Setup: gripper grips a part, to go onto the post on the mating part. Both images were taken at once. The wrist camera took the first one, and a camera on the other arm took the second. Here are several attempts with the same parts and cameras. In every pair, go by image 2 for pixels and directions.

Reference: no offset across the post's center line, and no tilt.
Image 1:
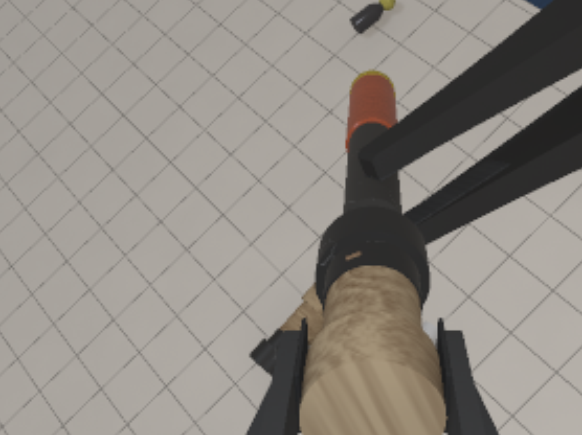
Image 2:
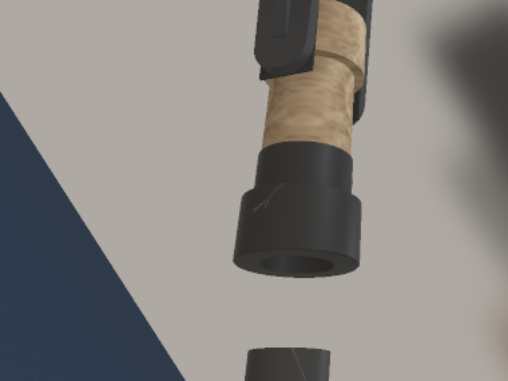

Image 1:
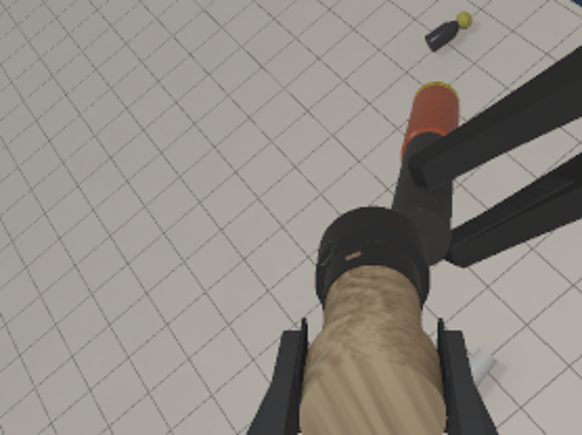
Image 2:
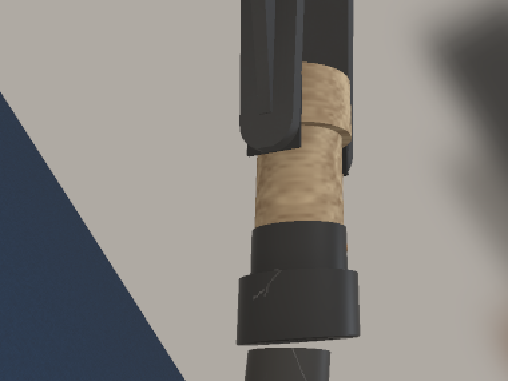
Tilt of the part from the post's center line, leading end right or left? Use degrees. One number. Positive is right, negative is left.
+5
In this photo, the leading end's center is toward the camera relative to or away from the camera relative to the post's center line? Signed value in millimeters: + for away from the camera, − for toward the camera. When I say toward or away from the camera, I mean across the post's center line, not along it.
+11.2
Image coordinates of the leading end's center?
(299, 341)

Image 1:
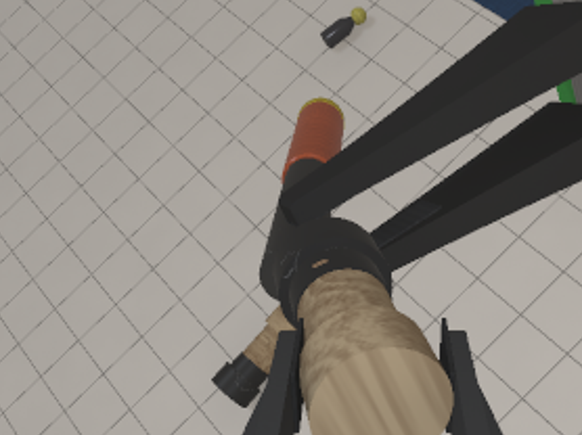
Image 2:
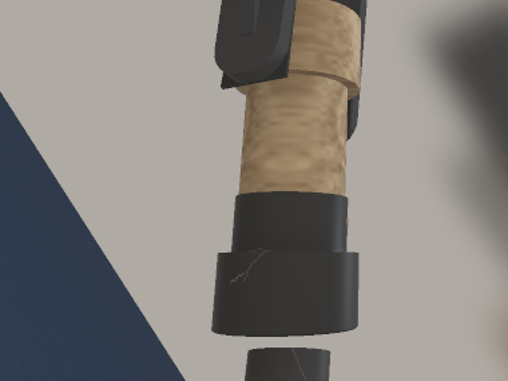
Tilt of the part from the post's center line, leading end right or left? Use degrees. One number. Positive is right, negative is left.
+2
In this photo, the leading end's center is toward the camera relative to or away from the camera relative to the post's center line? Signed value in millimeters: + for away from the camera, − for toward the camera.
-10.3
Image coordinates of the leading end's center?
(286, 328)

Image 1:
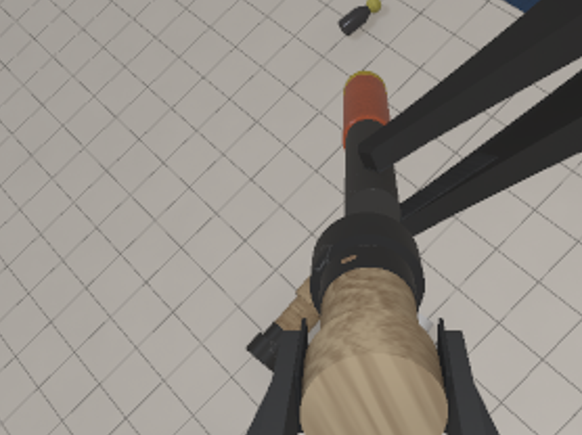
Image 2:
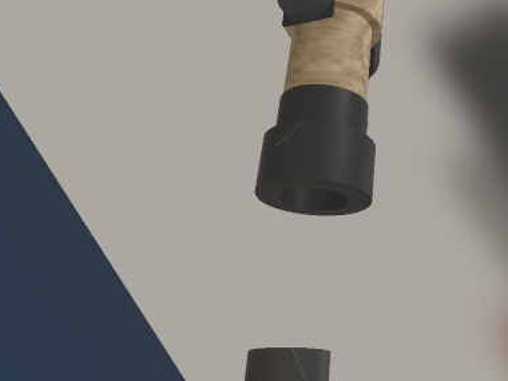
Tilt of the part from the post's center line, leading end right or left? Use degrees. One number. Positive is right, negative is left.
-2
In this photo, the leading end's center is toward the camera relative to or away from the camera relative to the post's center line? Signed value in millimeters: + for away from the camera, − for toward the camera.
+1.3
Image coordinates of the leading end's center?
(314, 199)
